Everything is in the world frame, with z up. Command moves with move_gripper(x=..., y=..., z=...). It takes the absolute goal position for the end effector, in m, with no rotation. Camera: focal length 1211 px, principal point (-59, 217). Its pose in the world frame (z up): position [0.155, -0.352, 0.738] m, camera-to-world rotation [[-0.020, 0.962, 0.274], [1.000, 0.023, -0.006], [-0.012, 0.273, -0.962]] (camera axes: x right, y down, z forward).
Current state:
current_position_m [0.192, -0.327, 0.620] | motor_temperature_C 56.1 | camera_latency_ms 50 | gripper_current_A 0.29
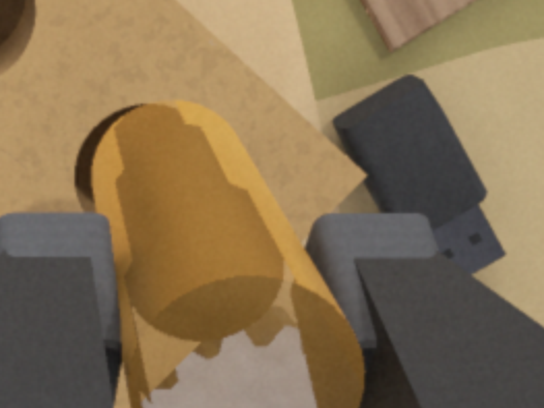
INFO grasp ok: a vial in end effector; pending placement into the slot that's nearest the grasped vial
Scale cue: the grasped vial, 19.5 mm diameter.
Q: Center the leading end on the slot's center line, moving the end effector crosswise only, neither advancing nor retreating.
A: move_gripper(x=0.196, y=-0.327, z=0.620)
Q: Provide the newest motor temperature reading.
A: 56.1 C
